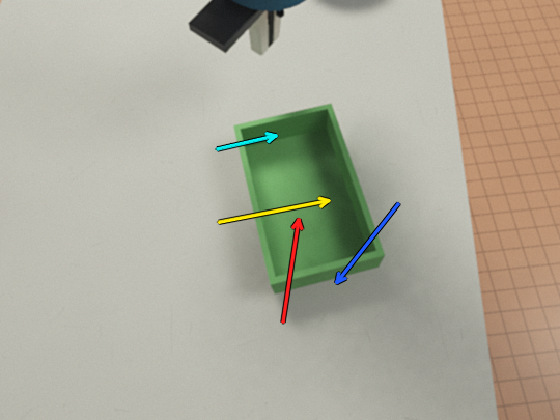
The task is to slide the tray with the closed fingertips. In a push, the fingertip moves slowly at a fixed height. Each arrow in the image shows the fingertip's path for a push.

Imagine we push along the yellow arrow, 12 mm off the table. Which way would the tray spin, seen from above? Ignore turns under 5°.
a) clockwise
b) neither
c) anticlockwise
c
